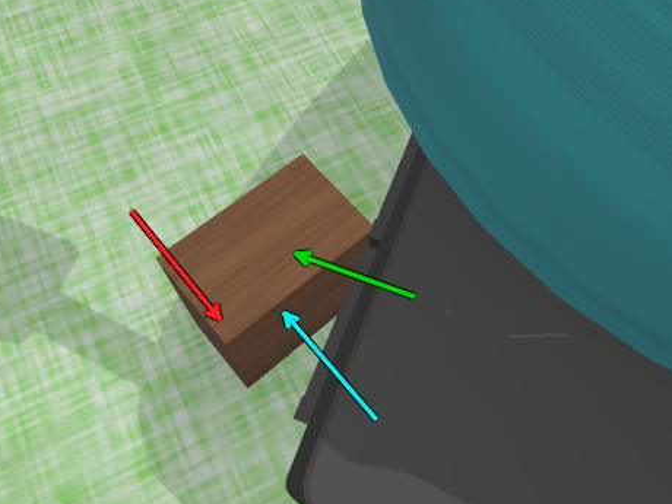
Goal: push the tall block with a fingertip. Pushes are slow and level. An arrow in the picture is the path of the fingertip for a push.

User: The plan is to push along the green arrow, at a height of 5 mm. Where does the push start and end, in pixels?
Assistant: From (413, 296) to (296, 254)

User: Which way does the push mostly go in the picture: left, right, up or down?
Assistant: left

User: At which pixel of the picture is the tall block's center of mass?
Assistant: (272, 283)

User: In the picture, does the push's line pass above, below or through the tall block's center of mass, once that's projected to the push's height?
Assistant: Above it

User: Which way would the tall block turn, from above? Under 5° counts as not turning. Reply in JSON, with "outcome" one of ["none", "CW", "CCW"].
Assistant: {"outcome": "CCW"}
